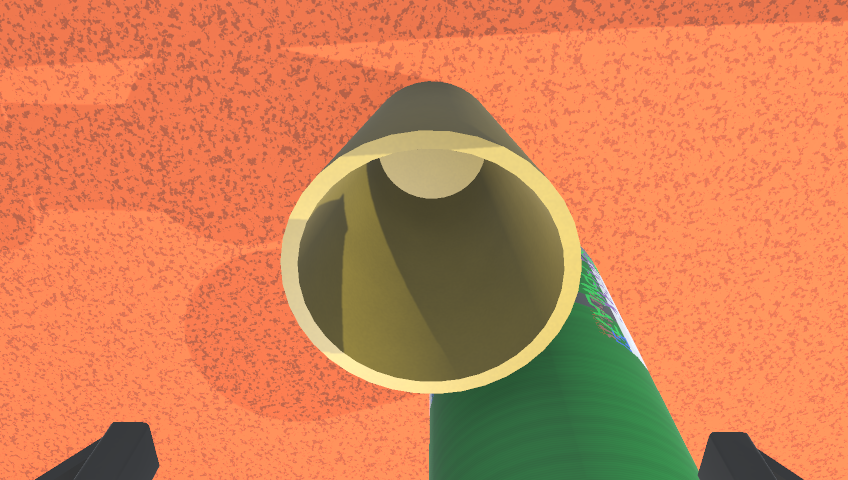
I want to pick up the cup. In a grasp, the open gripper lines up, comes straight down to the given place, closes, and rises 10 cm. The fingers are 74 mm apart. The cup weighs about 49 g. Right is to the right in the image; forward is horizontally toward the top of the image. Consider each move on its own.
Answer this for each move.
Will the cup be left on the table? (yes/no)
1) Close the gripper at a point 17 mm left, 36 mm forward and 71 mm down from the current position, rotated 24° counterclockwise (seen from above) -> yes
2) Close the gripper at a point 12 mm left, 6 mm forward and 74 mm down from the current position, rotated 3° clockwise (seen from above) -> yes
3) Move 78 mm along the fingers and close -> no
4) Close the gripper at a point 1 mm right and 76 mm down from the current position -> no
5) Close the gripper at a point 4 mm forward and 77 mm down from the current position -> no
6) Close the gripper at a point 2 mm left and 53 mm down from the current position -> no
